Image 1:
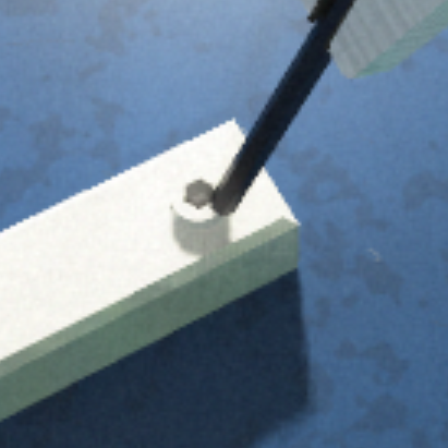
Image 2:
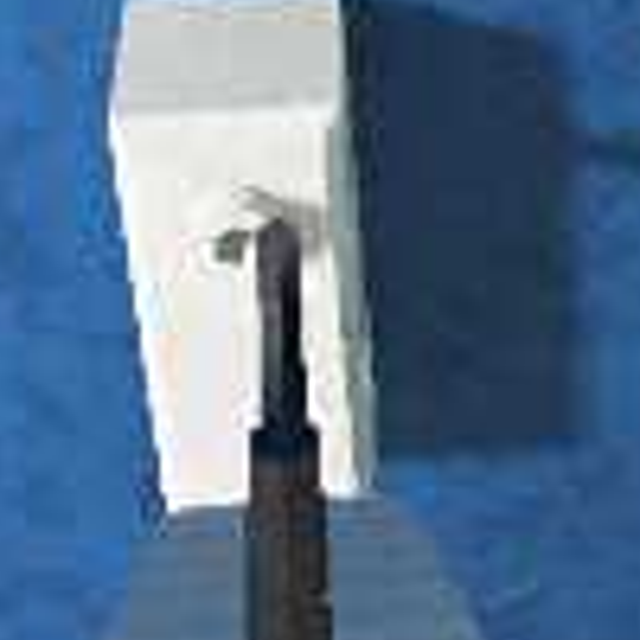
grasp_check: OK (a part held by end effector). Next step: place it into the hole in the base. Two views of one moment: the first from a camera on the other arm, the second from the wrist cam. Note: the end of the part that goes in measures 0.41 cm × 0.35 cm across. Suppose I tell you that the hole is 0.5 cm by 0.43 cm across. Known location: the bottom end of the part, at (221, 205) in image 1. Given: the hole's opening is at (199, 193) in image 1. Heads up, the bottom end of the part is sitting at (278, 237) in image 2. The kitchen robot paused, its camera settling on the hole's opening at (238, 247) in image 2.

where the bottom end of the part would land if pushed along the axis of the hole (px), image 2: (278, 230)
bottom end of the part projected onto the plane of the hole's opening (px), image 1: (221, 208)
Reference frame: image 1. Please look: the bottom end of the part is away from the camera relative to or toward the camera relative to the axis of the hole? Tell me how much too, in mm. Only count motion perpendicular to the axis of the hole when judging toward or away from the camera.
toward, 2.6 mm
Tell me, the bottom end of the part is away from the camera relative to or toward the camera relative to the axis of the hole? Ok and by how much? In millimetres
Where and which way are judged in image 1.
toward, 2.6 mm
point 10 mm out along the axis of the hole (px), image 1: (196, 161)
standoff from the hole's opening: 0.8 mm
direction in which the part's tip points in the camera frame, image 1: [-0.36, 0.54, 0.76]
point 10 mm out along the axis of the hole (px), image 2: (233, 347)
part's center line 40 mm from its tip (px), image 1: (324, 39)
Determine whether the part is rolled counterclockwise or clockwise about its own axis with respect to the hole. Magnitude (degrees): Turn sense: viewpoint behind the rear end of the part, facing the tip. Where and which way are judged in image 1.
Hard to tell from this view: somewhere between 23° clockwise and 7° counterclockwise. I'd look again from closer, or from another side.
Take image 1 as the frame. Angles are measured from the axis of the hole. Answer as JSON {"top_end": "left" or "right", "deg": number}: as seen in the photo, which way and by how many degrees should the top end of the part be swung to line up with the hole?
{"top_end": "left", "deg": 21}
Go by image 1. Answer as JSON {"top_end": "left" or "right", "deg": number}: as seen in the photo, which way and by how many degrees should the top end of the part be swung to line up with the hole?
{"top_end": "left", "deg": 21}
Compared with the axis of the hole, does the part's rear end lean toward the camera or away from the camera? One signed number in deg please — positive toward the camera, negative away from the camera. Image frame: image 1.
-5
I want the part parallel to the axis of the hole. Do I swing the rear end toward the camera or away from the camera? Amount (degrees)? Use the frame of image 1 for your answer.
toward, 5°
